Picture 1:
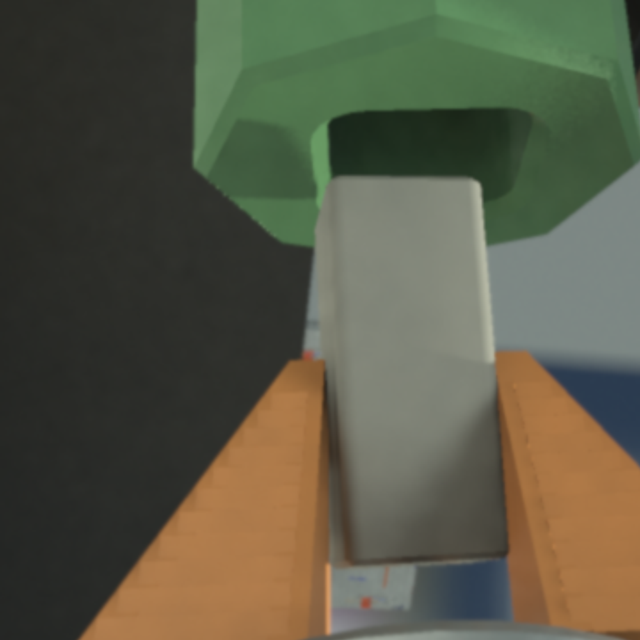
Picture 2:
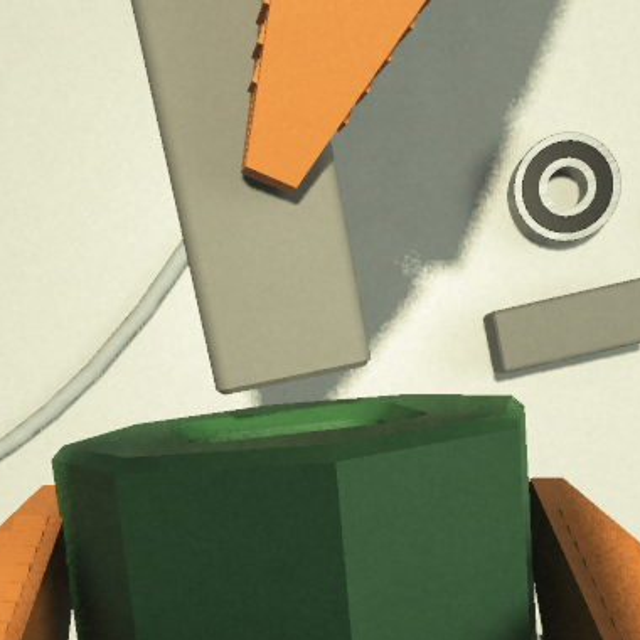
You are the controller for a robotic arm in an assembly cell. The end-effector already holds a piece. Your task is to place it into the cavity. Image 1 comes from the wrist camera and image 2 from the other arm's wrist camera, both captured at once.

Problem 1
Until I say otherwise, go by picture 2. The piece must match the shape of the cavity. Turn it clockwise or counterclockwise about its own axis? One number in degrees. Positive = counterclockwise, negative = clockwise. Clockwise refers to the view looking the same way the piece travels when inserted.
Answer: 8

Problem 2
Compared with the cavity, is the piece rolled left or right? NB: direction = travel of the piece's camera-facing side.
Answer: left

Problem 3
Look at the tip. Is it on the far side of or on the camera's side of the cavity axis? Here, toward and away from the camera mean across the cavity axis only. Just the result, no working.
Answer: far side

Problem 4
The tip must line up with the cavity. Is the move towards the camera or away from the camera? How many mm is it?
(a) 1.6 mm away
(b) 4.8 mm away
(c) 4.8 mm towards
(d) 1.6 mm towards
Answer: c

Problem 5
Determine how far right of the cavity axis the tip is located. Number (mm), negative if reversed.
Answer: 0.9

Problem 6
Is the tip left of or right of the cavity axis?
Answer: right

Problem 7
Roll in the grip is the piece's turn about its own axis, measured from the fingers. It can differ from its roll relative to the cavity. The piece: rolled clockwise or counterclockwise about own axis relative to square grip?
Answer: clockwise

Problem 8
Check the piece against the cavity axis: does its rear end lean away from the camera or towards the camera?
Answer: towards

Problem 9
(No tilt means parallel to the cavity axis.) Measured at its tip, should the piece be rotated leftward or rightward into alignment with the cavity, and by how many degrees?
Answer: Leftward, 6°

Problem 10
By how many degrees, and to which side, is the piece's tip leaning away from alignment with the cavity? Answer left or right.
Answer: 6 degrees, right

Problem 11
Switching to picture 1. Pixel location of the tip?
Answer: (393, 204)

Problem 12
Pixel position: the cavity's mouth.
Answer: (426, 172)

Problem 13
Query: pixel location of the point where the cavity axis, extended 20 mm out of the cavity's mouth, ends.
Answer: (435, 315)

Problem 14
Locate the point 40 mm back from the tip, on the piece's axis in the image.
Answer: (413, 520)

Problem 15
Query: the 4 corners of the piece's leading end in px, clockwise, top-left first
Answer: (333, 175), (476, 177), (444, 228), (319, 227)

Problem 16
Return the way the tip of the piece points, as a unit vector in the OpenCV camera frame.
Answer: [-0.06, -0.98, 0.21]

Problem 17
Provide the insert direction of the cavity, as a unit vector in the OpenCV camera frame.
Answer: [-0.04, -0.95, 0.31]

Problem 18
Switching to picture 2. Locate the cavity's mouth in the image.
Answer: (291, 420)

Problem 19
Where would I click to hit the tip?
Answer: (293, 374)

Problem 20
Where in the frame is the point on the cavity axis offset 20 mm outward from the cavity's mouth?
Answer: (274, 252)

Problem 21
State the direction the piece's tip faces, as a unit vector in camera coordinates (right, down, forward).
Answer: [0.20, 0.96, 0.21]

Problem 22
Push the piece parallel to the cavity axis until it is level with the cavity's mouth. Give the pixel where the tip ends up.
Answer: (297, 416)

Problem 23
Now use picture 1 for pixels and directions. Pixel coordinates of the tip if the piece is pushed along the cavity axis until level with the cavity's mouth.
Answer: (391, 167)
